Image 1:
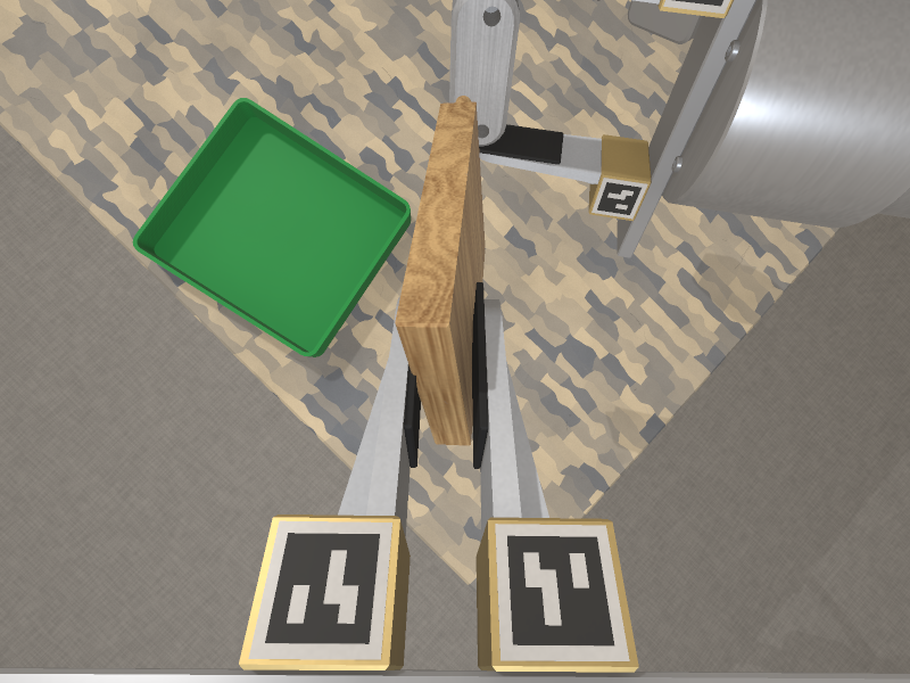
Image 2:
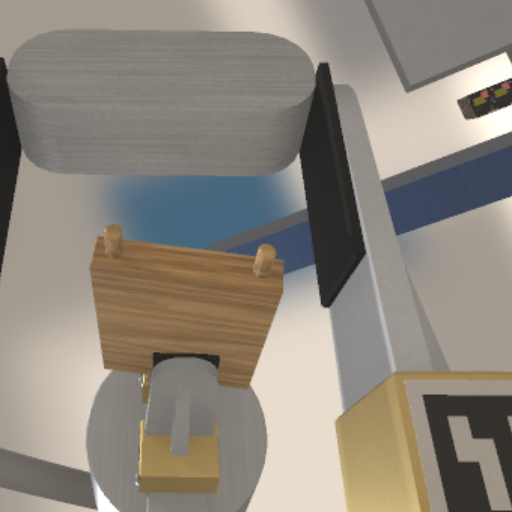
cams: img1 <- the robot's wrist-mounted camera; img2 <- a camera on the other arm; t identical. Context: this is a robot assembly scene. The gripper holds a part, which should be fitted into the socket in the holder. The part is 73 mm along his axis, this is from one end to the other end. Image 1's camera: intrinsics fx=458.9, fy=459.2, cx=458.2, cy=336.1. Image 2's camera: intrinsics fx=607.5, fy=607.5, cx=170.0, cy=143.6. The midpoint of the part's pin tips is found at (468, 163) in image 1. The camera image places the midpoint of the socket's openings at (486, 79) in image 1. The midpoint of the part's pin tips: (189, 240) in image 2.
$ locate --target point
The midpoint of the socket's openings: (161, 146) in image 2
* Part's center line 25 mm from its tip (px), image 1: (461, 223)
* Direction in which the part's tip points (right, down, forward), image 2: [0.03, -0.65, -0.76]
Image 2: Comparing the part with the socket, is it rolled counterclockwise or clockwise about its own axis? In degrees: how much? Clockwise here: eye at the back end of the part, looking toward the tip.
8° counterclockwise
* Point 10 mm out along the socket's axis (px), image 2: (160, 184)
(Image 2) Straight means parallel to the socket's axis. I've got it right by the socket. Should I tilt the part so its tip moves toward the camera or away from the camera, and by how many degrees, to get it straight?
Tip away from the camera, 4°
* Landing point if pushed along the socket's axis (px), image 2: (197, 127)
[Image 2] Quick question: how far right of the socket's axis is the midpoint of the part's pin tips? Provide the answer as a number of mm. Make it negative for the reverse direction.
6.2
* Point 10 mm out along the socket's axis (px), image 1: (486, 96)
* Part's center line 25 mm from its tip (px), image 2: (184, 293)
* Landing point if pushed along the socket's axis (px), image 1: (469, 99)
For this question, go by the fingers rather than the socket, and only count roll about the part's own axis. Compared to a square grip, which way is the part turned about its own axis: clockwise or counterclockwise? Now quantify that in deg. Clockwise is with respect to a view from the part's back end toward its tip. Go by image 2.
7° counterclockwise
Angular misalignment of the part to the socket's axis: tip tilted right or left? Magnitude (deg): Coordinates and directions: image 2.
1° right
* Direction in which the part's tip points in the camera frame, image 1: [0.08, -0.81, 0.58]
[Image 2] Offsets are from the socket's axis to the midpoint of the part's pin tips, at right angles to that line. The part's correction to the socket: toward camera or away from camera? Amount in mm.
Toward camera, 5.1 mm.
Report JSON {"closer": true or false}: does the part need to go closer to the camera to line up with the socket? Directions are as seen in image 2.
{"closer": true}
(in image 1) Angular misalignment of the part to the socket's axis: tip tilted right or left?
Right
